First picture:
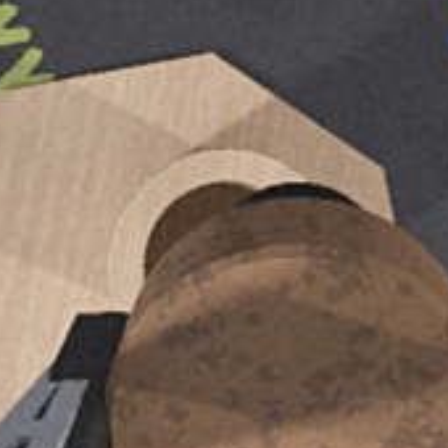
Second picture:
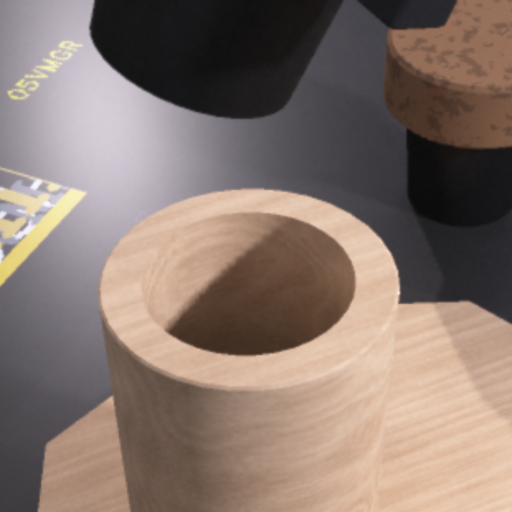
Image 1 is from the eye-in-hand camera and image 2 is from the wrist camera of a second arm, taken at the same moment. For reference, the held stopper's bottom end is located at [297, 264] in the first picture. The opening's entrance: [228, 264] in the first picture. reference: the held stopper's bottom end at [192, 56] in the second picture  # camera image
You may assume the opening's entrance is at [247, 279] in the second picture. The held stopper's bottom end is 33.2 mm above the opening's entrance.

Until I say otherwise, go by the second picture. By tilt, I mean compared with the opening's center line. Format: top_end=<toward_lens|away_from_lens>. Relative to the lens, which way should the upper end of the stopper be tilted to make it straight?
top_end=toward_lens
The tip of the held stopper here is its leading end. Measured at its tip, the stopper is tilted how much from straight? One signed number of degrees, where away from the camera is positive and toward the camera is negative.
-3°
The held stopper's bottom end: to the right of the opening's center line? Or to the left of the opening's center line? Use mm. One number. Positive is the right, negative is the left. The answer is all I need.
-6.1
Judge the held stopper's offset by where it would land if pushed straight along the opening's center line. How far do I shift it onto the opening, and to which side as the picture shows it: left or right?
6.1 mm to the right
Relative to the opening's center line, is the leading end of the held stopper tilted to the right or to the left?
Left
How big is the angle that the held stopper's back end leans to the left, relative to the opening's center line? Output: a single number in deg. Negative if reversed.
-21
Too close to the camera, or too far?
Too far.
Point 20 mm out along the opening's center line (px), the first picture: [239, 274]
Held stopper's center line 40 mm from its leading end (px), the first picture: [298, 413]
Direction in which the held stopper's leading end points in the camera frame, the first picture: [0.00, -0.27, 0.96]
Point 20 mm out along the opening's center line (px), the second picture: [244, 164]
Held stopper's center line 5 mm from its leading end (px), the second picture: [205, 21]
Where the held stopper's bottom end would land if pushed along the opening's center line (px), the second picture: [204, 259]
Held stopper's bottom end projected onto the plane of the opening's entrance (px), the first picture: [267, 250]
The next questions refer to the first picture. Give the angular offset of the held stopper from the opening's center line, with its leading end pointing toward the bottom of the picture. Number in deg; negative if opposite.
-19
